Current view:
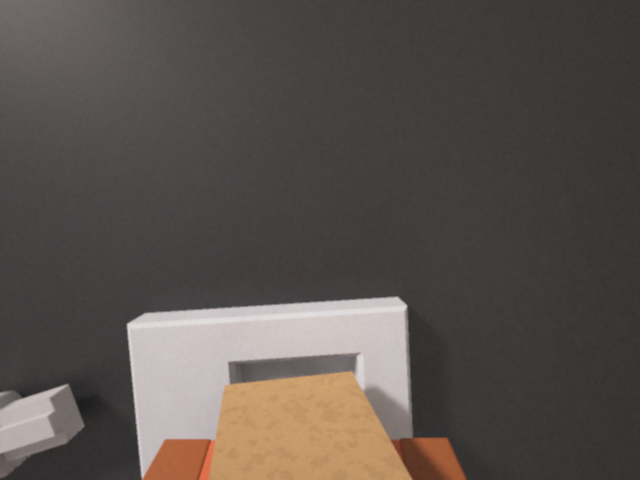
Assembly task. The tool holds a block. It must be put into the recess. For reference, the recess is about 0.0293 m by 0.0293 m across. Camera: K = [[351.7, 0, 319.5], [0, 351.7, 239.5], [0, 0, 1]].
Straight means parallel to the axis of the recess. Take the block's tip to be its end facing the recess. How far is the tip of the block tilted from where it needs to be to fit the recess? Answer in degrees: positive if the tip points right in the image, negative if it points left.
-9°
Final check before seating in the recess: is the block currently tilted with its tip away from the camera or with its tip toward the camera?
It is tilted with its tip 2° toward the camera.
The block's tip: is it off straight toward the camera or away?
Toward, by 2°.
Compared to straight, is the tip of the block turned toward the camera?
Yes
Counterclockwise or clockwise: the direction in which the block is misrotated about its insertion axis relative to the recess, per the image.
clockwise
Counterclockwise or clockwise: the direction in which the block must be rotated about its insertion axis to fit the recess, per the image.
counterclockwise
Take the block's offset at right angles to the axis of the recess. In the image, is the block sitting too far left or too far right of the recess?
Left
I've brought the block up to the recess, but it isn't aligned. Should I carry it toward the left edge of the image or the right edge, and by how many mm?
The right edge, 1.7 mm
